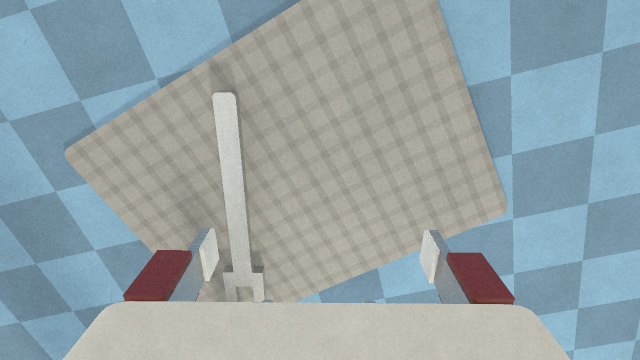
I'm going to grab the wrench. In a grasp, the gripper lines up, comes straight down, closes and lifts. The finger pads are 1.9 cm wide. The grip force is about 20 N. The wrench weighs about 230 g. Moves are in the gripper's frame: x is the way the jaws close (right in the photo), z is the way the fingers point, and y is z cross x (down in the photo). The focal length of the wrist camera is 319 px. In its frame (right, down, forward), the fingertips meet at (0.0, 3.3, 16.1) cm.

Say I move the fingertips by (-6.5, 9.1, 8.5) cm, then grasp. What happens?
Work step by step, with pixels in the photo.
Open fingertips: (184, 272) and (303, 273)
Their height above the table: 0.5 cm
Way in: clear.
The fingers overlap it by 0.4 cm from their tips.
Width at the pads: 3.3 cm
Once gripped, the pads press on it head-on.
Weight: about 230 g
Center of mass: (238, 220), 5.2 cm horizontally from the middle of where it's gripped
The pads can hold that.
Answer: It's held firmly, and lifts cleanly.
